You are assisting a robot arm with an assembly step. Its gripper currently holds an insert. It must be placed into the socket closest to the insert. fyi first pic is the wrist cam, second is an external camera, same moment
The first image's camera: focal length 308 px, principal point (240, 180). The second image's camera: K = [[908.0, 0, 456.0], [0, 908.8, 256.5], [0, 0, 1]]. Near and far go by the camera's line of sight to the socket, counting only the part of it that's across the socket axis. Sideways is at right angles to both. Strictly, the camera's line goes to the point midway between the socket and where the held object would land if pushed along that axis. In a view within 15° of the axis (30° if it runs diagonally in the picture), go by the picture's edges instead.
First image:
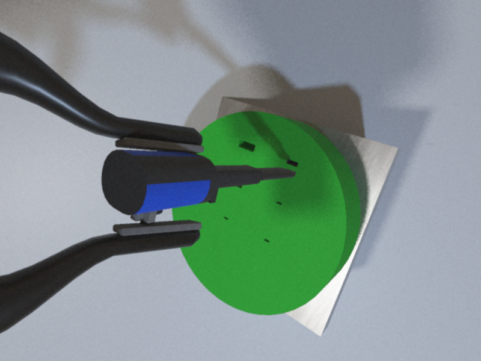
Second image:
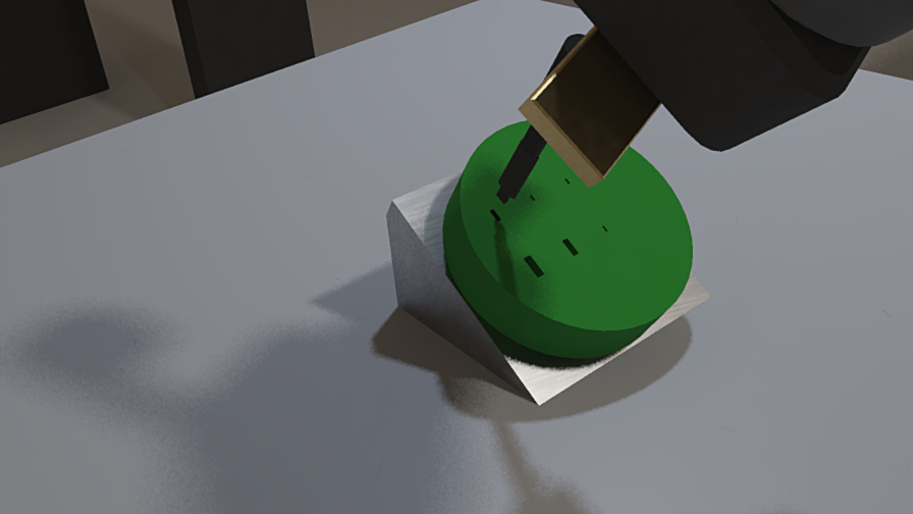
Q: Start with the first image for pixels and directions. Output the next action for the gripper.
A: Roll the insert 2.9 deg clockwise, as seen from its tail end. Move the insert 3.4 mm toward the top of the picture and 1.4 mm further from the camera. Then slide it straight in.
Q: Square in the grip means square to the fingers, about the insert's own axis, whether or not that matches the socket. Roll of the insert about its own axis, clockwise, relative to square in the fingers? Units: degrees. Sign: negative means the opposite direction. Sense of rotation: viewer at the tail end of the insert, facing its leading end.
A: 17.1
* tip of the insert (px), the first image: (290, 172)
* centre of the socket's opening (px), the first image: (292, 163)
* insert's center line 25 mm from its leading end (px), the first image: (256, 174)
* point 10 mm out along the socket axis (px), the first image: (280, 163)
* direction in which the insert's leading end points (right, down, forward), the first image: [0.55, -0.05, 0.83]
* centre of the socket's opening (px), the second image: (495, 215)
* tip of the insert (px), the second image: (501, 198)
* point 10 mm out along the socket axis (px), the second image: (505, 198)
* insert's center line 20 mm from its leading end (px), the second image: (521, 163)
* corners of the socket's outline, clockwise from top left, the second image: (489, 210), (493, 208), (501, 219), (497, 221)
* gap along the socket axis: 4.8 mm
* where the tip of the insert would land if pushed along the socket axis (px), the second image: (496, 206)
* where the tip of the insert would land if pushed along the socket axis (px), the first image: (295, 171)
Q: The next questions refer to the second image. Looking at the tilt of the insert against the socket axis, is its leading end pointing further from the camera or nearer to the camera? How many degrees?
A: 0.2 deg further
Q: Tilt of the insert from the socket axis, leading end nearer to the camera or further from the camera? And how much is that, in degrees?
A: 0.2 deg further
